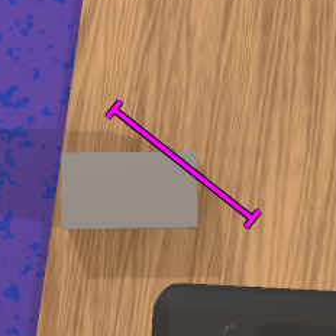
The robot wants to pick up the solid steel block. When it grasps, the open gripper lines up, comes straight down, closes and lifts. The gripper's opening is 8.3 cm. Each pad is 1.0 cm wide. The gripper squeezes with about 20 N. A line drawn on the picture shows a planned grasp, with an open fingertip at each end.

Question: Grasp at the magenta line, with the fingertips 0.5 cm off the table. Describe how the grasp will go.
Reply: It slips out as the fingers close.
